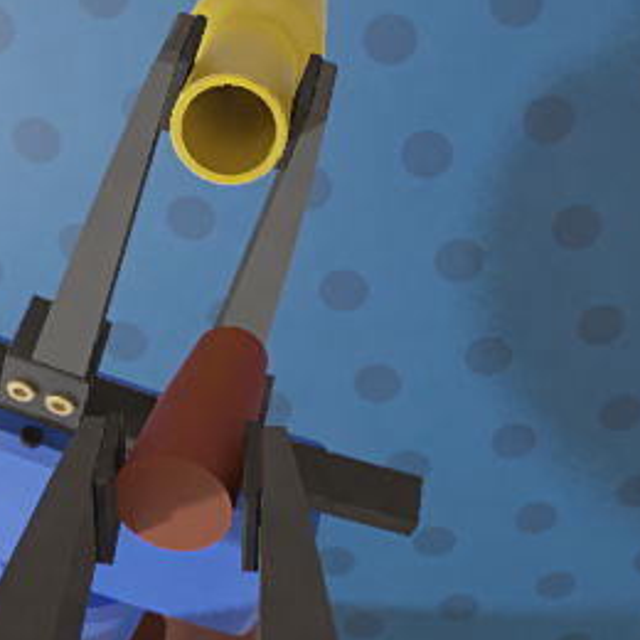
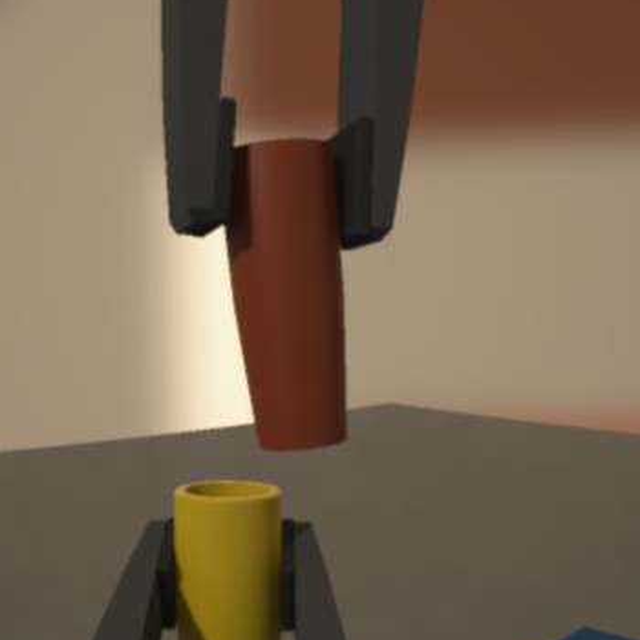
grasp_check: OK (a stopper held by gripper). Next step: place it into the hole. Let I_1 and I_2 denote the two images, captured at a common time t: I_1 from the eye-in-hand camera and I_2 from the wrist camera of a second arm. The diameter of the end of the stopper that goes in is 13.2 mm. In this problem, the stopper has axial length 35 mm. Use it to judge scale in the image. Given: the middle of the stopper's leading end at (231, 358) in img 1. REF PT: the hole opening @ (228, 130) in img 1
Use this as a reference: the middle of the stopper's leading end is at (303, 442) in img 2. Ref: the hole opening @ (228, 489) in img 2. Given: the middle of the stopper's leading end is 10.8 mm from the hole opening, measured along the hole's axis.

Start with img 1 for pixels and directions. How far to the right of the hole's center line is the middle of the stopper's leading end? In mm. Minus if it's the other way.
7.4

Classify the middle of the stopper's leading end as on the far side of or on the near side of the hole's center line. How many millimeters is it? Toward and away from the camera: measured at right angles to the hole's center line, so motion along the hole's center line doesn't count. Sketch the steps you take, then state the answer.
Img 1: tip at (231, 358), hole at (228, 130)
Img 2: tip at (303, 442), hole at (228, 489)
Let g be the gap along the axis, d the offset away from img 1's camera, and s the offset to the right in img 1
s ≈ 7.4 mm
In img 1 it looks 30.7 mm out along the axis: 0.33 g + 0.94 d - 0.07 s = 30.7
In img 2 it looks 5.5 mm out along the axis: 0.98 g - 0.18 d + 0.01 s = 5.5
Solving: g = 10.9 mm, d = 29.4 mm
Answer: Far side, 29.4 mm

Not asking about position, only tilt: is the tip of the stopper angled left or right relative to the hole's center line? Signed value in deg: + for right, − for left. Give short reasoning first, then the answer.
Tip at (231, 358)
30 mm back along its center line: (181, 481)
If it were straight, that would be at (207, 483)
The difference has a component of 26.5 px left
At about 8.61 px/mm, that's 26.5 / 8.61 = 3.1 mm
Its tail end leans asin(3.1 / 30) = 6° that way, so its tip points right
Answer: 6
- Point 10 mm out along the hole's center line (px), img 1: (221, 154)
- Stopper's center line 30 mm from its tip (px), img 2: (277, 191)
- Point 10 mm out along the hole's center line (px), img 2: (227, 425)
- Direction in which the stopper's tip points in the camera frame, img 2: [0.10, 0.99, -0.08]
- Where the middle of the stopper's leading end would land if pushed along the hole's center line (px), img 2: (302, 531)
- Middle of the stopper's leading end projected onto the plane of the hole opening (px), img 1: (237, 322)

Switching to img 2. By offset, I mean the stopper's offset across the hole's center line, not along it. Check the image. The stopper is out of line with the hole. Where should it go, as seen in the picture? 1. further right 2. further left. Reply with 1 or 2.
2

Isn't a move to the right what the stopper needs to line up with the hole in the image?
No
